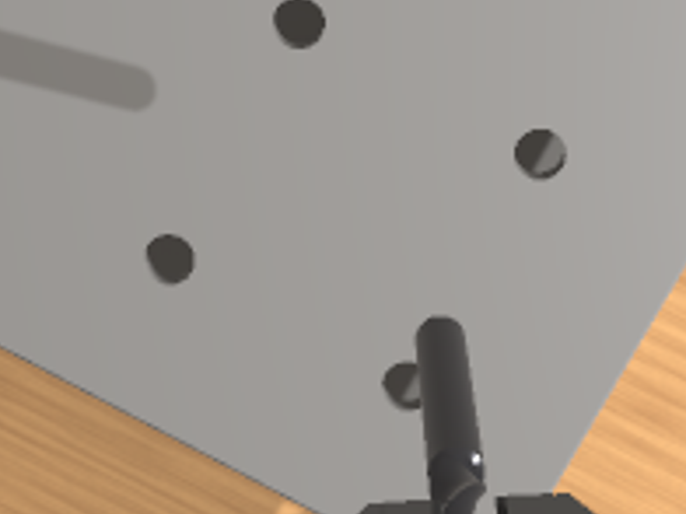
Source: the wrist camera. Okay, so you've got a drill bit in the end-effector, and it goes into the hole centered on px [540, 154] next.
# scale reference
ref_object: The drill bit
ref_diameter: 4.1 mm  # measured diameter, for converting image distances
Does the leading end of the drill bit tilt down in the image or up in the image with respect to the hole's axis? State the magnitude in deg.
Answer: Up, 5°
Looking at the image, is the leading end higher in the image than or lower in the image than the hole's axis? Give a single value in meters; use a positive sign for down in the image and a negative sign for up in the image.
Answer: 0.005
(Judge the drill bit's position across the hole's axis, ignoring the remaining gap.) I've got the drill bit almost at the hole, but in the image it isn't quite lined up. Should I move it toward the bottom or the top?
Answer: top
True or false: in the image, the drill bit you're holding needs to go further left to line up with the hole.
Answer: False
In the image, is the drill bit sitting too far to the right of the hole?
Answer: No
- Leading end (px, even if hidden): (440, 337)
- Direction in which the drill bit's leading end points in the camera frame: [-0.01, -0.30, 0.95]
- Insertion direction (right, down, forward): [0.01, -0.22, 0.98]
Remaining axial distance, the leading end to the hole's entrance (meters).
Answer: Unclear when looking along the axis: about 0.038 to 0.067 m. A side view would settle it.
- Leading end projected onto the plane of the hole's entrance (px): (430, 207)
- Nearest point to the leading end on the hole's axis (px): (574, 273)
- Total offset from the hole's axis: 0.012 m
